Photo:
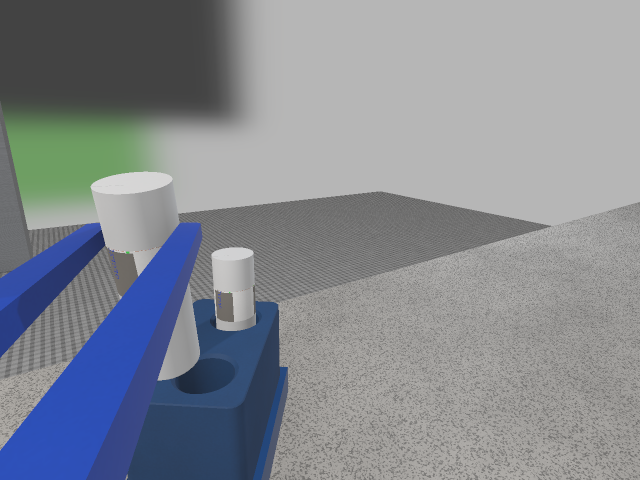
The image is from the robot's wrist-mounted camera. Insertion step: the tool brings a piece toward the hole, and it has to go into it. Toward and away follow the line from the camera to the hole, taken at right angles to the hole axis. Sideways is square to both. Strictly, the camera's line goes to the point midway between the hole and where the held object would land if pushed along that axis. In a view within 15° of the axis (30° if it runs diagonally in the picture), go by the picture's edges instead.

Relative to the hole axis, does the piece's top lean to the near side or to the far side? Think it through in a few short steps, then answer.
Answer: If it were straight, the piece would be seen about 58° from end-on
It's seen about 49° from end-on
Its top leans 58 - 49 = 9° to the near side, so its tip points to the far side
=> near side
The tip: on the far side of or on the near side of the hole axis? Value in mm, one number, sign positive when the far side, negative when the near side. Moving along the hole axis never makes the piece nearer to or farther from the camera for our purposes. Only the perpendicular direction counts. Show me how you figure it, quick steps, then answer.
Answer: Tip at x=170, y=359, hole at x=205, y=371
Gap along the axis ≈ 16.9 mm
Pushed straight in, it lands at x=174, y=401
Its miss has a component of 22.3 px to the near side
Scale that way ≈ 1.66 px/mm
Offset = 22.3 / 1.66 = 13.4 mm
=> -13.4
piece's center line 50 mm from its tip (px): x=142, y=224
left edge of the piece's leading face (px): x=141, y=366
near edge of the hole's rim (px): x=208, y=390
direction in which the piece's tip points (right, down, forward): [-0.02, 0.90, 0.44]
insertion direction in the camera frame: [-0.02, 0.96, 0.29]
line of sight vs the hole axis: 55 deg
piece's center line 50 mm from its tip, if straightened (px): x=153, y=215
